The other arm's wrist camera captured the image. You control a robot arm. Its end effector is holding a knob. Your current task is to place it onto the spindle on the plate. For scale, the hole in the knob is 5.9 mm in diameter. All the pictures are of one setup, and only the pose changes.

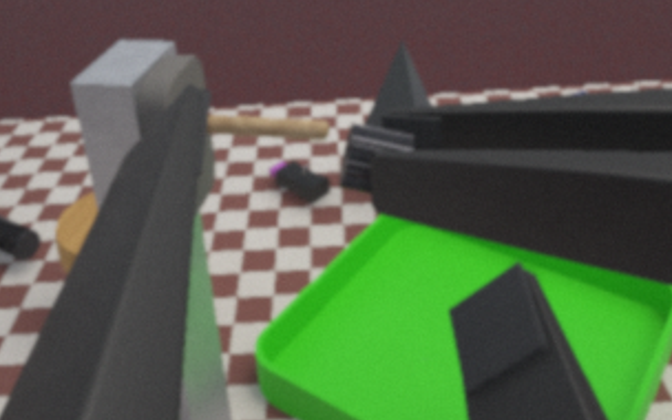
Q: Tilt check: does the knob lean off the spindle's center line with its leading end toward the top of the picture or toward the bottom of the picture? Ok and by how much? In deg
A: up, 9°
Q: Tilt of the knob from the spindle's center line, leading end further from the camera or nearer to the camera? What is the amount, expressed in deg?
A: nearer, 16°

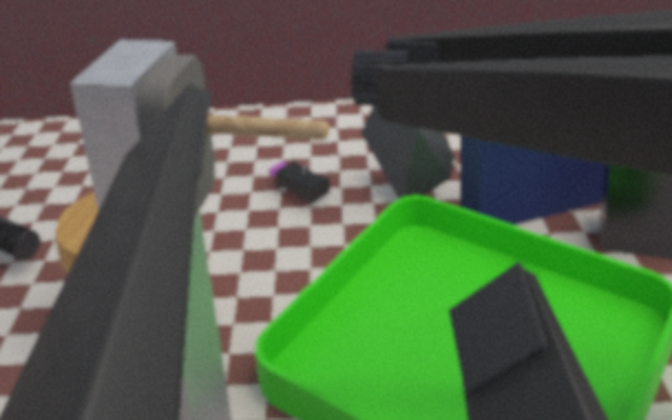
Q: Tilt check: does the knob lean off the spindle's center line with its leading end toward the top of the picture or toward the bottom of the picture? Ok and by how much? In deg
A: 0°
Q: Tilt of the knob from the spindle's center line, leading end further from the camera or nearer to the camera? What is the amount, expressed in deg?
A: 0°

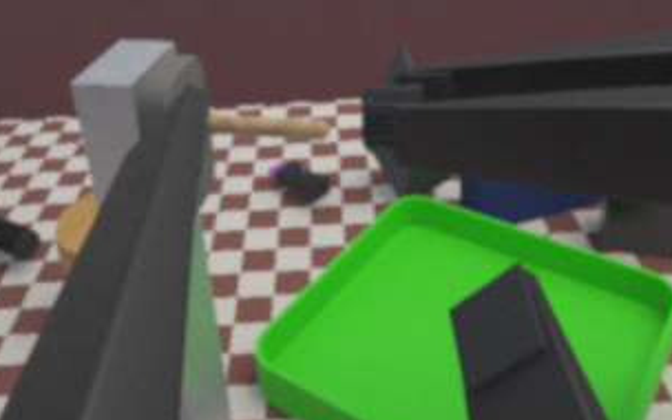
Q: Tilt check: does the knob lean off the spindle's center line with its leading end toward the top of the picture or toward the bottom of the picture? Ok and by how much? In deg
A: down, 3°
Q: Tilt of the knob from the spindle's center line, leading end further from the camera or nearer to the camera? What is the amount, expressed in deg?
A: nearer, 5°
